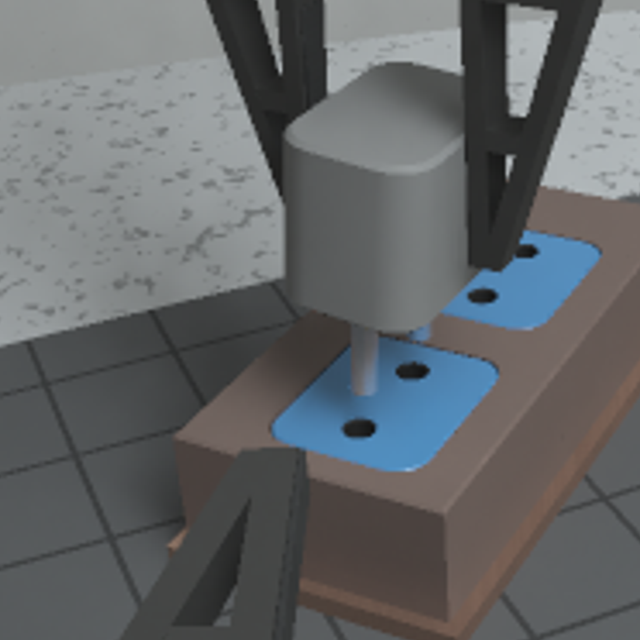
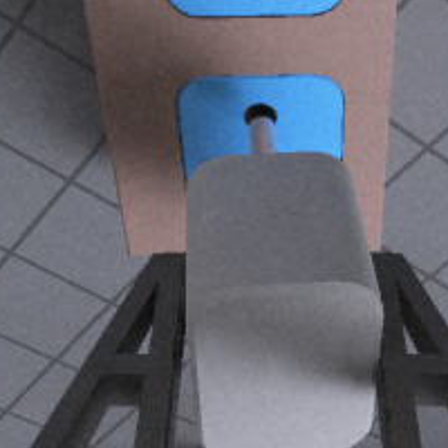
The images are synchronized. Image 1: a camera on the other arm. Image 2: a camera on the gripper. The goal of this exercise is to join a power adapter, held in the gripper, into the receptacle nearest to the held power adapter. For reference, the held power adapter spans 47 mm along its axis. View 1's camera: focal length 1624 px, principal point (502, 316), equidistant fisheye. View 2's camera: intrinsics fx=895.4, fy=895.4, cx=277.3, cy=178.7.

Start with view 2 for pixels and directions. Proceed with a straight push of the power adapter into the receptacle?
No. Swing the power adapter's tail end 5° to the left, pivoting on its tip. Shift the power adapter 2 mm away from the viewer. Then slide it straight in.
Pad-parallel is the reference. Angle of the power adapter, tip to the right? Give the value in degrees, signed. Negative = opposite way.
-5
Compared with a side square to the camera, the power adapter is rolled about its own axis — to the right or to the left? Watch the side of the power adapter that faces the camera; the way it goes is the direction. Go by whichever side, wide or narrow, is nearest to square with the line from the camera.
right
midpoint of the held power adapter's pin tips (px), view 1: (391, 363)
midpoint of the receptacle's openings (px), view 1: (386, 399)
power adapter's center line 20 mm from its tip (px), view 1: (395, 260)
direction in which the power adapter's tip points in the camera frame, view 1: [-0.06, 0.84, 0.54]
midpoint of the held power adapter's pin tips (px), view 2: (261, 170)
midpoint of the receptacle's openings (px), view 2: (262, 160)
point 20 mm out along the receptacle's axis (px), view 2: (260, 234)
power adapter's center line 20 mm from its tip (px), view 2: (270, 248)
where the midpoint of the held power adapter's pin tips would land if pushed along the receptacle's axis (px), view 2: (262, 150)
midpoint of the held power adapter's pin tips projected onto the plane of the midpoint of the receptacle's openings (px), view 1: (393, 392)
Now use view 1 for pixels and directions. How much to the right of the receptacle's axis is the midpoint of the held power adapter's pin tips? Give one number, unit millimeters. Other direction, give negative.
1
